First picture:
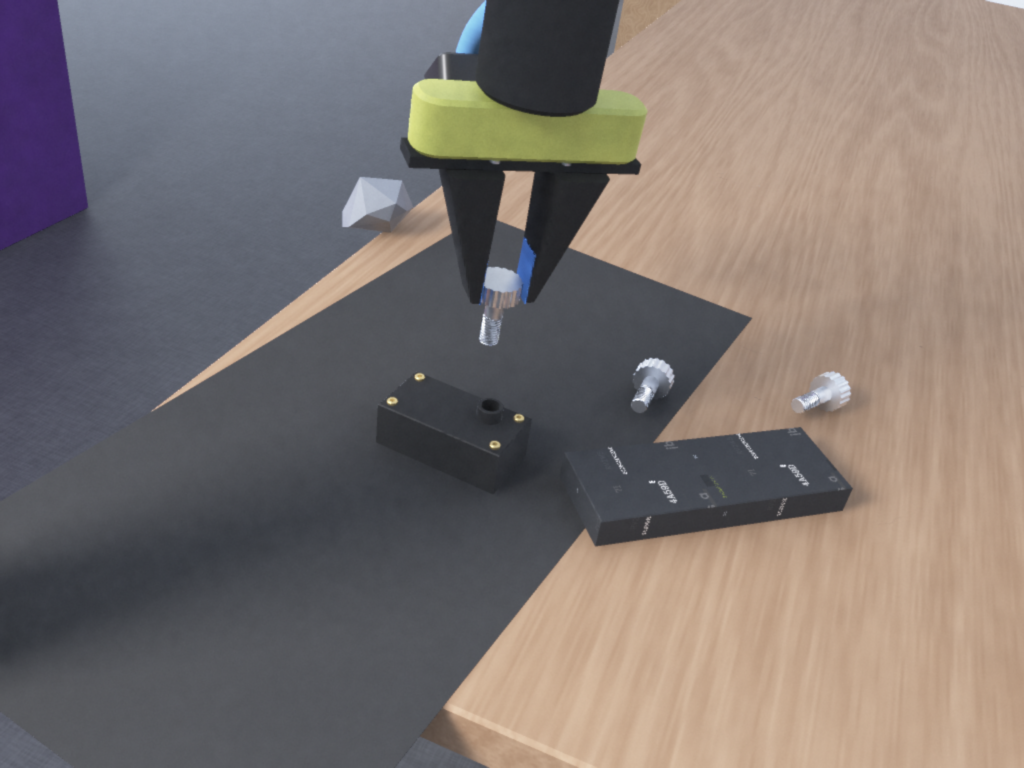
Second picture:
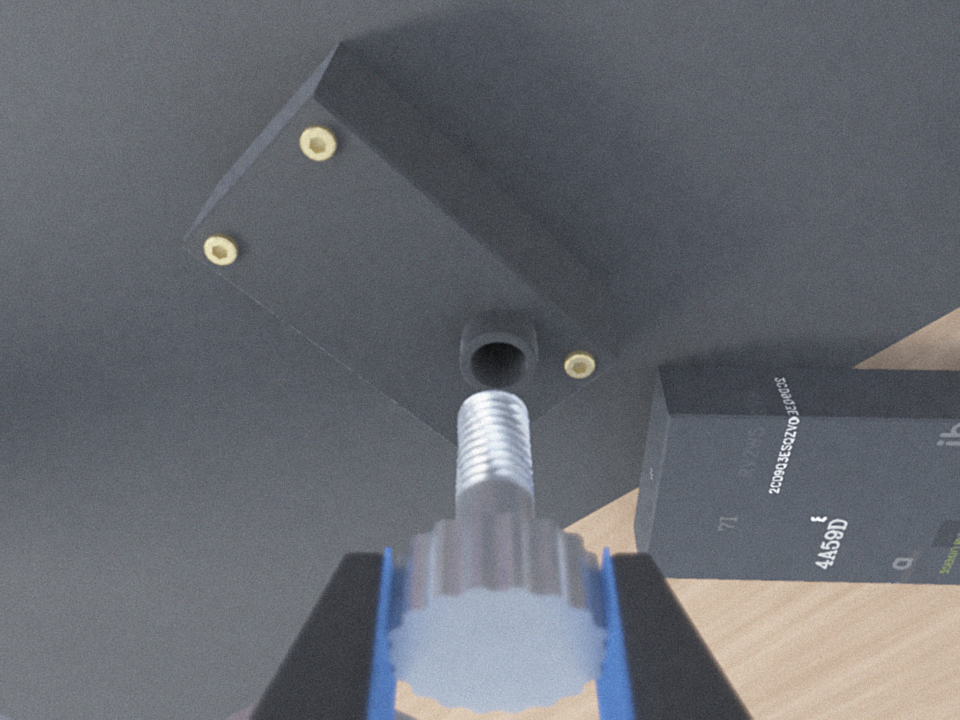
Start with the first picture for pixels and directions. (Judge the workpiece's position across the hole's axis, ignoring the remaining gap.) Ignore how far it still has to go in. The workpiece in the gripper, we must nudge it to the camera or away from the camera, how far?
To the camera, 14.0 mm.
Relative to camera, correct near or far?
Near
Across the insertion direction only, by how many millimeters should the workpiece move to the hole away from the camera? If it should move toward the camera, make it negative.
-14.0 mm
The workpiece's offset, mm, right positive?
-5.8 mm
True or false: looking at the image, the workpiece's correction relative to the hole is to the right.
True
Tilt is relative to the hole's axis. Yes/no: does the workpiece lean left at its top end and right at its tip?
no
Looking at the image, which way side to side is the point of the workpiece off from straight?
Left
